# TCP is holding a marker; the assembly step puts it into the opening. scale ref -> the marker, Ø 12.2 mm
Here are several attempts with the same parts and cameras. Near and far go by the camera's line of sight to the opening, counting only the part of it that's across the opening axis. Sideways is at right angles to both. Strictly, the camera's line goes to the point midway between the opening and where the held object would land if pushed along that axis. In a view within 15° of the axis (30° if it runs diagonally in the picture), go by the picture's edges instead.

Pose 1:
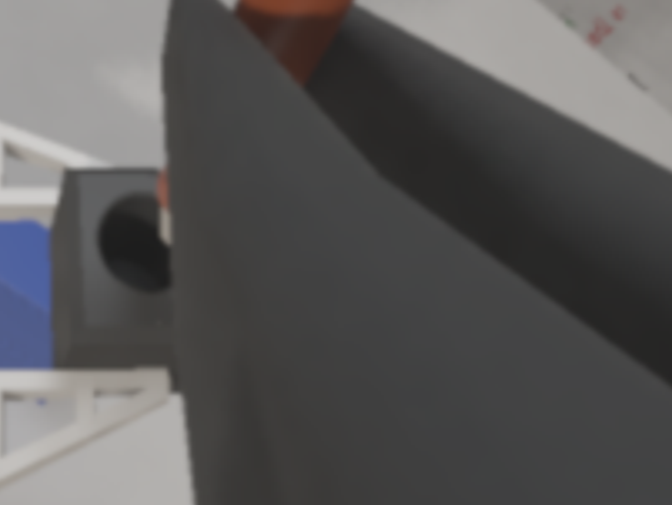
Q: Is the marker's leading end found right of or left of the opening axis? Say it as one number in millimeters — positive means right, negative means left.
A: 3.4

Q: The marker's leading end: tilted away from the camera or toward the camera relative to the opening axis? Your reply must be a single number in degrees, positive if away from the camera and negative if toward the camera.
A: 0
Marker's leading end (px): x=165, y=246

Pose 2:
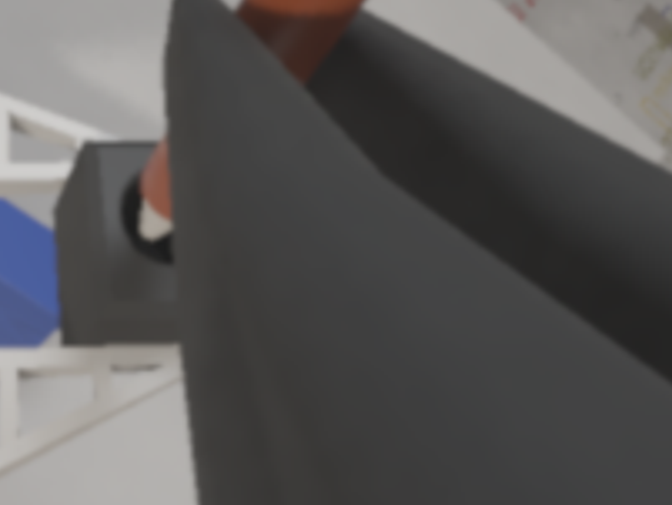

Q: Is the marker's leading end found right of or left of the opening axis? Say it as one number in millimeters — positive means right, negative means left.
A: -5.7

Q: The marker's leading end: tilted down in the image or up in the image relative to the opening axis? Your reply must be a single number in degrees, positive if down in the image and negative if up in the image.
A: 0
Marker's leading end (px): x=142, y=240

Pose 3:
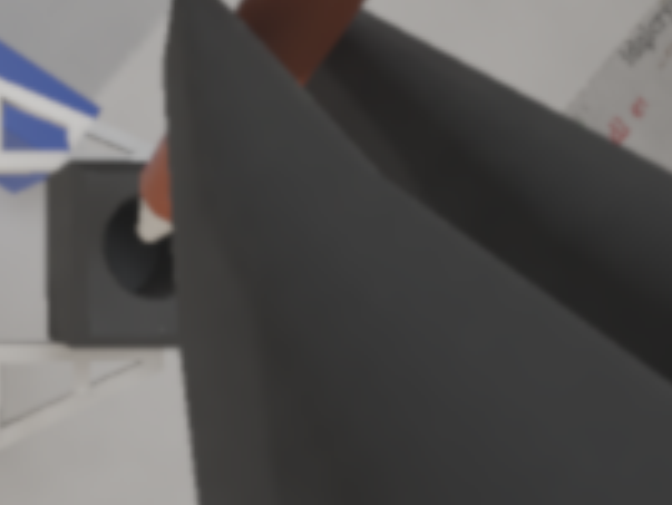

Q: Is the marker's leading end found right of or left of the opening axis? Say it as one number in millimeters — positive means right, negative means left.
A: -3.4

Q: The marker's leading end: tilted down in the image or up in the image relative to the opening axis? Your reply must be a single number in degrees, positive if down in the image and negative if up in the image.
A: 17
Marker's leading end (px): x=140, y=243

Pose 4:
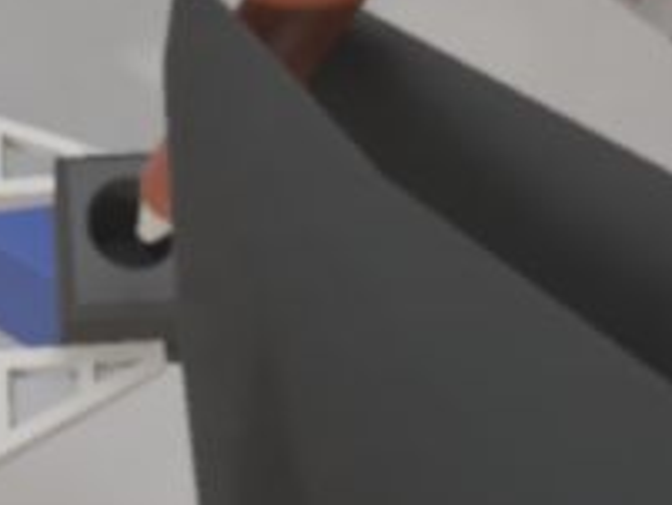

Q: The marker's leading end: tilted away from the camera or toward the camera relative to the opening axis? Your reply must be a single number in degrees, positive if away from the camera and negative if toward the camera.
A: -2
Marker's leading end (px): x=140, y=243

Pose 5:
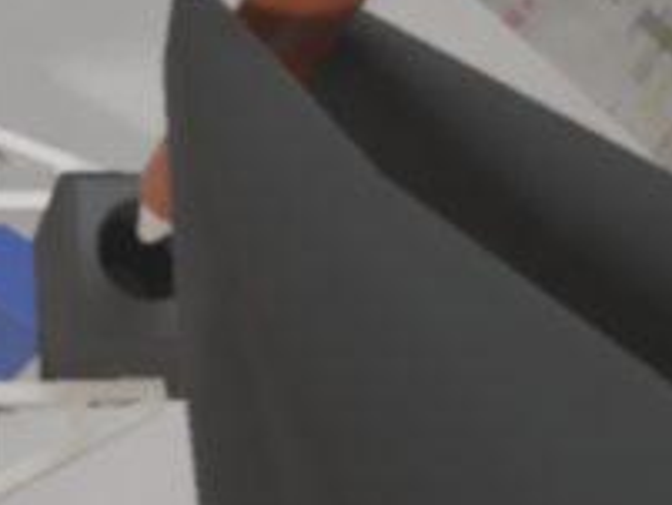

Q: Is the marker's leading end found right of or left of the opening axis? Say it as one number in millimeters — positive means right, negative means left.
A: -1.8

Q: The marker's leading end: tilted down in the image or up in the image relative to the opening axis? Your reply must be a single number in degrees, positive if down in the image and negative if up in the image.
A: 0
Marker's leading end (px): x=140, y=244

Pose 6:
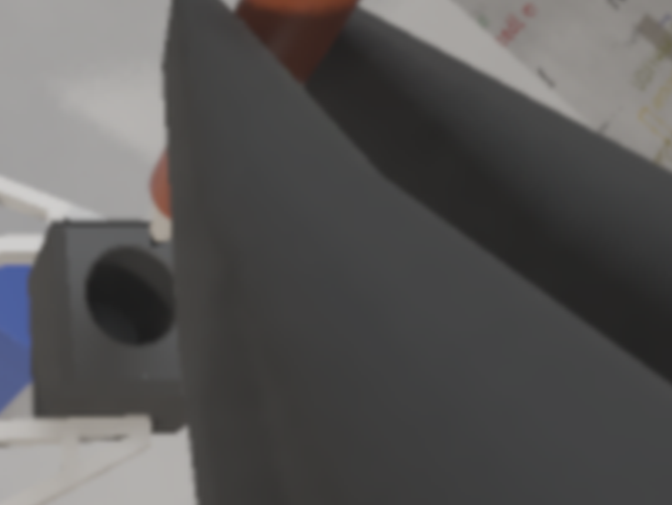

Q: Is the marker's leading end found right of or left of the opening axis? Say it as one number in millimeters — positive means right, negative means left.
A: -0.1

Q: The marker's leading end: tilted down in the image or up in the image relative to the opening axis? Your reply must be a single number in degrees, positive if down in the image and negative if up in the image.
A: 0
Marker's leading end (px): x=153, y=243

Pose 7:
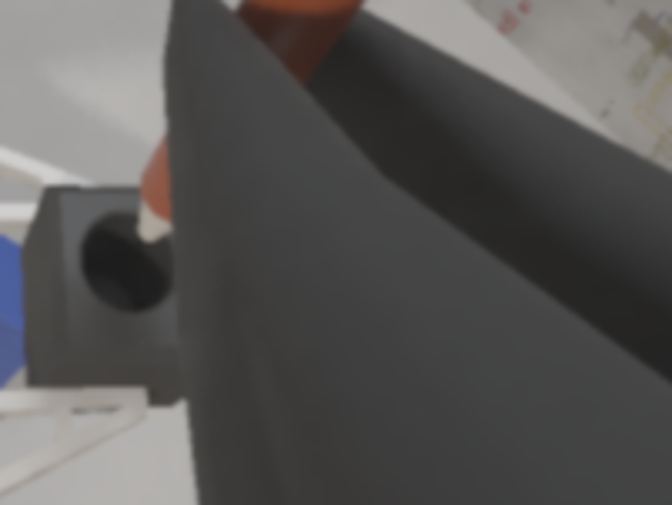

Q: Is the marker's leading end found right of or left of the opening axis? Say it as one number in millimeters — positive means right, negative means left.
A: 0.0

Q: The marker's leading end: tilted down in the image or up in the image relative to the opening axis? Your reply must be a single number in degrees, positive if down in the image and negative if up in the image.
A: 0
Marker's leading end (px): x=140, y=243
